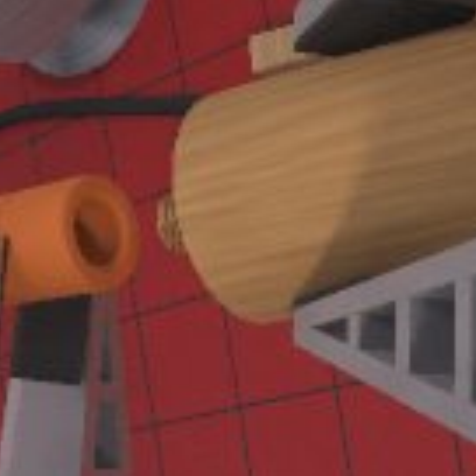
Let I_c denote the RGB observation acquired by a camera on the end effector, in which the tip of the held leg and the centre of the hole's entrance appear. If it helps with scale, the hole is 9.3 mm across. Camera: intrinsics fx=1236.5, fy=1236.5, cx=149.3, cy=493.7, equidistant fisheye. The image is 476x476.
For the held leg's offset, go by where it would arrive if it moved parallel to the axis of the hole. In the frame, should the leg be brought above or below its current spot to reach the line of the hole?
Above
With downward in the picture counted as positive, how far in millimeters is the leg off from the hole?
+0.8 mm
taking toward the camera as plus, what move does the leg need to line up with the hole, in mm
+2.0 mm
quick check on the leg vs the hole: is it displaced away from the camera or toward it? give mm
away from the camera, 2.0 mm
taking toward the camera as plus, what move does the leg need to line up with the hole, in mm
+2.0 mm
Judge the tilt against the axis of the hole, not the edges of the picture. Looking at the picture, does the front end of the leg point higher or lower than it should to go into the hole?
lower
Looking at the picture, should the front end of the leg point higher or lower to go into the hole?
higher
